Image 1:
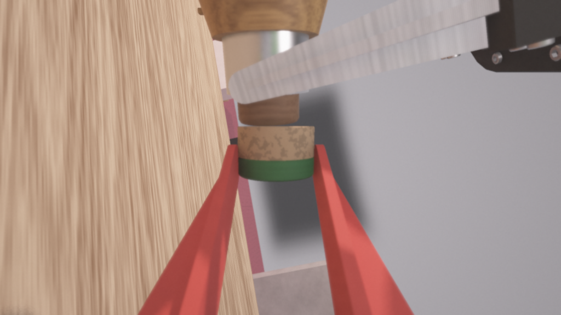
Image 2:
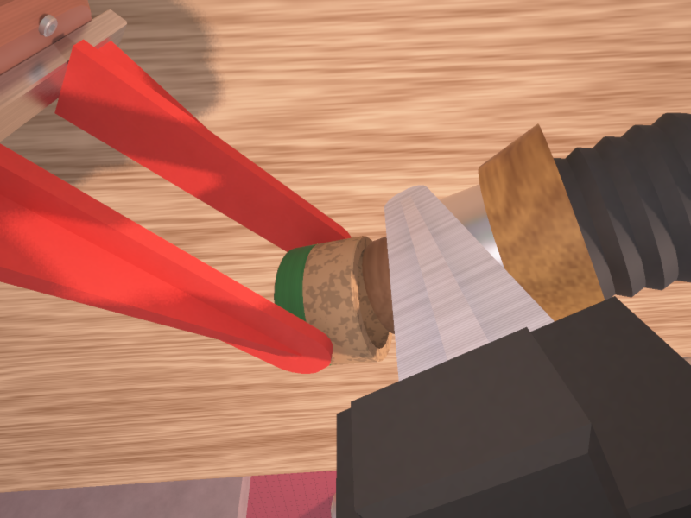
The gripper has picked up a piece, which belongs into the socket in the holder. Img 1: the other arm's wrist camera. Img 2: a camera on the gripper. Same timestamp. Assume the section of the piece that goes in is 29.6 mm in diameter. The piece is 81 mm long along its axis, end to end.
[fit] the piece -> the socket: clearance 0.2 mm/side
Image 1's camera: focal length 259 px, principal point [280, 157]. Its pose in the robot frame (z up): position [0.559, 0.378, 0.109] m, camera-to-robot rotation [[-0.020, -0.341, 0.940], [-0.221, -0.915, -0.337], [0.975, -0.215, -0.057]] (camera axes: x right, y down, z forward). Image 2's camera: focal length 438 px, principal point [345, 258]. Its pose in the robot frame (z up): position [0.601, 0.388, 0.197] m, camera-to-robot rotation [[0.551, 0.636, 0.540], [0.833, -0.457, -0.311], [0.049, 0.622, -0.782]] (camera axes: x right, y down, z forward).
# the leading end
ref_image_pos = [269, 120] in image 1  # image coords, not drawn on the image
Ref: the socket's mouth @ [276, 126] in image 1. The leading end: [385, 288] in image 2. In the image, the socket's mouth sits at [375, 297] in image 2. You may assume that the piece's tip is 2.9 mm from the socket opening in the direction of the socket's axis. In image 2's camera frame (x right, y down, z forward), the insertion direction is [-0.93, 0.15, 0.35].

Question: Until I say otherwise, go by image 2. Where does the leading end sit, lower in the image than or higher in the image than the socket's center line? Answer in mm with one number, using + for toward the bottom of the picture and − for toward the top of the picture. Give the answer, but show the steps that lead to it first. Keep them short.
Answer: Leading end at [385, 288], socket at [375, 297]
Gap along the axis ≈ 2.9 mm
Pushed straight in, it lands at [376, 289]
Its miss has a component of 7.4 px toward the top of the picture
Scale that way ≈ 3.33 px/mm
Offset = 7.4 / 3.33 = 2.2 mm
Answer: -2.2

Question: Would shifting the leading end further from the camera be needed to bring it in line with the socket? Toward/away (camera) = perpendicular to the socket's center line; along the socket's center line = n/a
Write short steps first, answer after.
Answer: Image 2: leading end at [385, 288], socket at [375, 297]
Image 1: leading end at [269, 120], socket at [276, 126]
Let g be the gap along the axis, d the offset away from image 2's camera, and s the offset downward in image 2
s ≈ -2.2 mm
In image 2 it looks 3.5 mm out along the axis: 0.96 g + 0.29 d = 3.5
In image 1 it looks -3.4 mm across the axis (right is positive): -0.67 d + 0.74 s = -3.4
Solving: g = 2.8 mm, d = 2.6 mm
Answer: no

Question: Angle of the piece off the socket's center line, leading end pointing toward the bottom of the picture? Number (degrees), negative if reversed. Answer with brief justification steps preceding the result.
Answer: Leading end at [385, 288]
50 mm back along its center line: [561, 234]
If it were straight, that would be at [567, 264]
The difference has a component of 29.5 px toward the top of the picture
At about 3.89 px/mm, that's 29.5 / 3.89 = 7.6 mm
Its back end leans asin(7.6 / 50) = 9° that way, so its leading end points toward the bottom of the picture
Answer: 9

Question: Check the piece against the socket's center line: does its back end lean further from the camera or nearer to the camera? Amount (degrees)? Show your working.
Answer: If it were straight, the piece would be seen about 74° from end-on
It's seen about 68° from end-on
Its back end leans 74 - 68 = 6° nearer to the camera, so its leading end points further from the camera
Answer: 6° nearer
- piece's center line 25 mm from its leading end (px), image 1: [266, 66]
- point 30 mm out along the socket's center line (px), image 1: [276, 63]
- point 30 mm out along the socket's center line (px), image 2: [478, 284]
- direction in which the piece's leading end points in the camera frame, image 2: [-0.85, 0.30, 0.44]
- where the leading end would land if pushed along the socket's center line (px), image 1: [269, 126]

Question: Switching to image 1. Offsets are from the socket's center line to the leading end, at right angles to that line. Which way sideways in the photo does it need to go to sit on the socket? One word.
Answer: right

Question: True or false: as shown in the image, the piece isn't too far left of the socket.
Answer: False
